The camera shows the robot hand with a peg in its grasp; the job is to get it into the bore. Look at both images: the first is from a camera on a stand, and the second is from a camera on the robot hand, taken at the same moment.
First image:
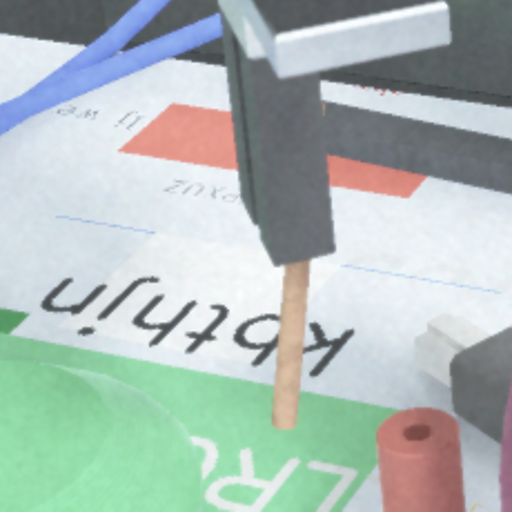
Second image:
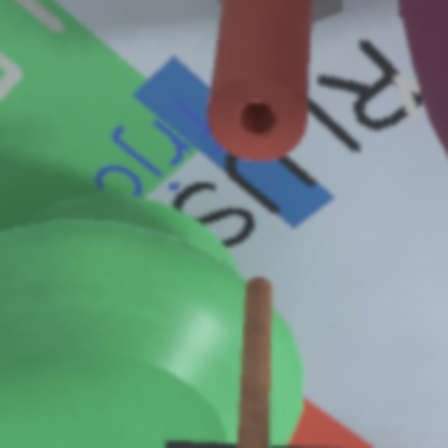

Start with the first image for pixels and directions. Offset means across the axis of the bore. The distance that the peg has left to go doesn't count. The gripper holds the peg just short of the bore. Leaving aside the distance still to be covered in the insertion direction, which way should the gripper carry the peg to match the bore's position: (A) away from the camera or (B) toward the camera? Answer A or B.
A
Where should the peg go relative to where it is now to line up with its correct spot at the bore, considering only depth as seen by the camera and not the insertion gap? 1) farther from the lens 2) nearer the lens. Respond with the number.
1
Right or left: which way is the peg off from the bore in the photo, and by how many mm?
Left, 21 mm
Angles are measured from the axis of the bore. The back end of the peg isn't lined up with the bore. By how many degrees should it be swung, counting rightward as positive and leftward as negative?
-9°
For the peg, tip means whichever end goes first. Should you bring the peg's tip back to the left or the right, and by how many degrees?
The right, 9°
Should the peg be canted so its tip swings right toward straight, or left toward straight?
Right
